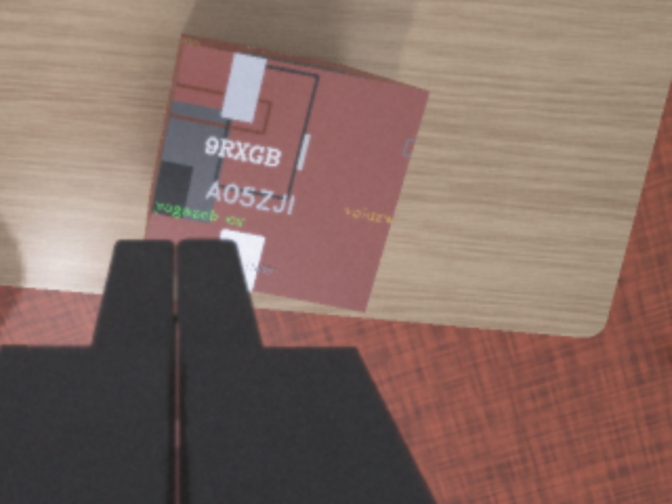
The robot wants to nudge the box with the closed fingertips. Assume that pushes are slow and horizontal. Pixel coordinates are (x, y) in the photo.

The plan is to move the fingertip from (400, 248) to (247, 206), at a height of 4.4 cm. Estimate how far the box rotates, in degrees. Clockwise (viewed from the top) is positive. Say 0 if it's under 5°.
43
